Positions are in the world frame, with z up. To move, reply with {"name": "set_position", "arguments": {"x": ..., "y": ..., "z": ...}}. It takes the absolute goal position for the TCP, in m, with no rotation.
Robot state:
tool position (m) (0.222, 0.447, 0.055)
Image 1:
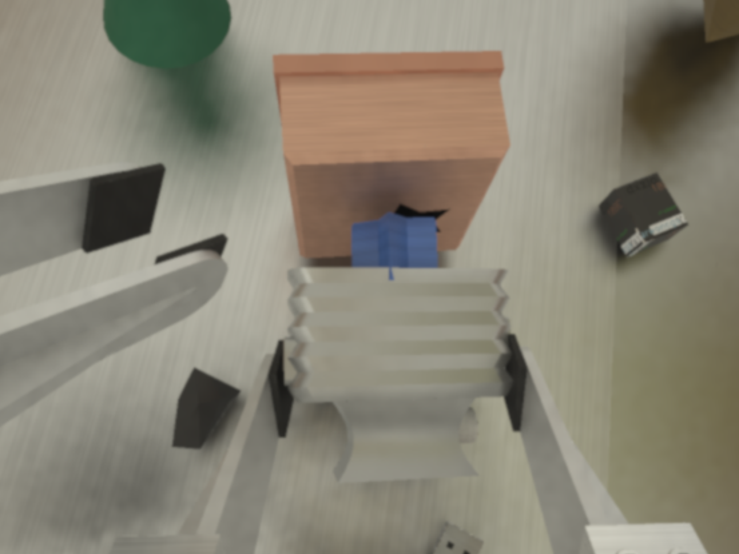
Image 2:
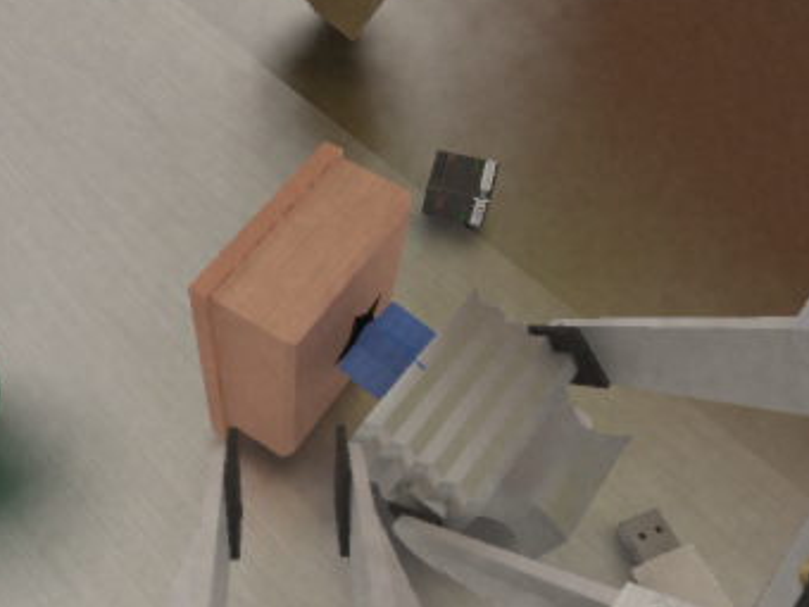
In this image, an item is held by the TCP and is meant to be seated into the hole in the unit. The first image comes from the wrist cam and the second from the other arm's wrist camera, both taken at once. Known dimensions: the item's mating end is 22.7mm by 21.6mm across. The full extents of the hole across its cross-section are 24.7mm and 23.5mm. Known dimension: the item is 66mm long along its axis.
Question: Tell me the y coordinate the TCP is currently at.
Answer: 0.447 m
